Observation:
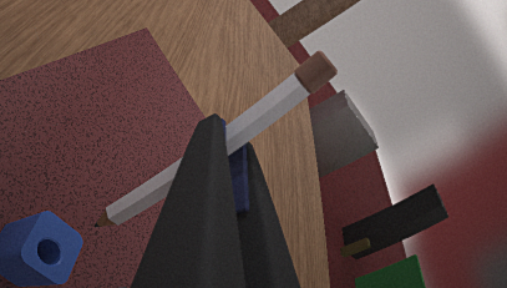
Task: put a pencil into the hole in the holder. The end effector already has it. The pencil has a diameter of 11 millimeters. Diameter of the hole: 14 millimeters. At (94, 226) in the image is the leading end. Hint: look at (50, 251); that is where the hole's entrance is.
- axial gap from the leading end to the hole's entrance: 35.4 mm
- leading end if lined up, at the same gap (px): (90, 243)
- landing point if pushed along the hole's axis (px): (54, 237)
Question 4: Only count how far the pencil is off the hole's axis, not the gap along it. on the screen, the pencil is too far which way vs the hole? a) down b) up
b
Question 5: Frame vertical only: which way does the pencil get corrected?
Toward the bottom
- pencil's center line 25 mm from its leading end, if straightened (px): (131, 215)
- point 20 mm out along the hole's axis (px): (71, 247)
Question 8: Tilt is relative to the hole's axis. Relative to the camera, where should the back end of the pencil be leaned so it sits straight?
Toward the camera
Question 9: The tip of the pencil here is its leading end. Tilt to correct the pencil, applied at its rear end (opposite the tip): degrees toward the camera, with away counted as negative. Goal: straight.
6°
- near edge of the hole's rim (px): (39, 254)
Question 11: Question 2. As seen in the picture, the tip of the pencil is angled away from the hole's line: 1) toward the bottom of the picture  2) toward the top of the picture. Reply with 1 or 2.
1
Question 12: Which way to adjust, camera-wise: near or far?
Near.
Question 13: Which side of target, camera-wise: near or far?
Far.
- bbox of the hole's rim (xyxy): [38, 239, 61, 264]
